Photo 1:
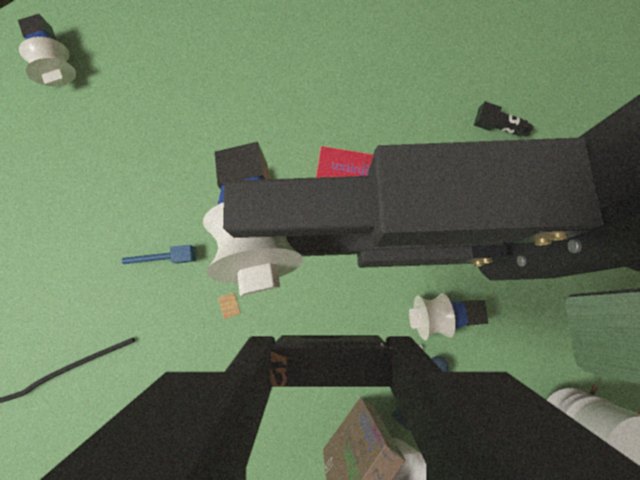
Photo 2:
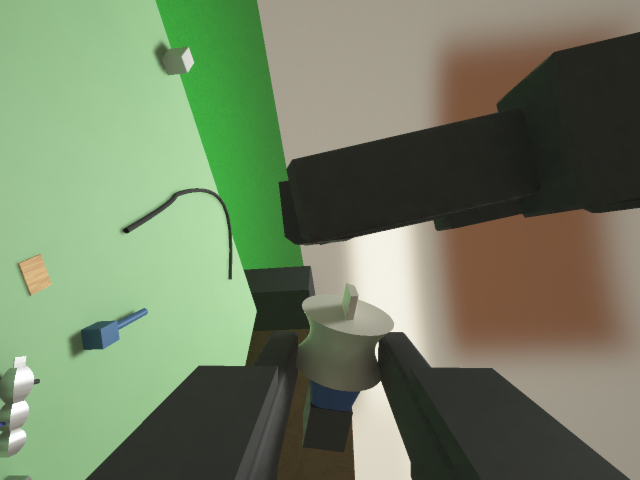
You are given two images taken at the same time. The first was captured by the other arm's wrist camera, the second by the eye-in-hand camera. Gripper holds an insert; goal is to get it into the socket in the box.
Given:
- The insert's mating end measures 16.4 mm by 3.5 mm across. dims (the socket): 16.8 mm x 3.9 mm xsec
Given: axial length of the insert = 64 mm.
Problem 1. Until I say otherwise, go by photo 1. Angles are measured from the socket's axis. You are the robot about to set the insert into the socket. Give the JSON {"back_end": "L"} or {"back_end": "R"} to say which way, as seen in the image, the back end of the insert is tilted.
{"back_end": "L"}

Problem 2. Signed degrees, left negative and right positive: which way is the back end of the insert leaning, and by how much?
-10°

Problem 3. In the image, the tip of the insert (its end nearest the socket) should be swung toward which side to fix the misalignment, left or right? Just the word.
left

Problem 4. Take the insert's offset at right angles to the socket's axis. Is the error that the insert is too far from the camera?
No

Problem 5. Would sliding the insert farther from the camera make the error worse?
No

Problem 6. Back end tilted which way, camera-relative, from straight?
Away from the camera.

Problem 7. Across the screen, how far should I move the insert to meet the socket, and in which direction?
25 mm to the right

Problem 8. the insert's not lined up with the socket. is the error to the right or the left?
to the left

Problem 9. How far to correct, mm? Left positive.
-25 mm
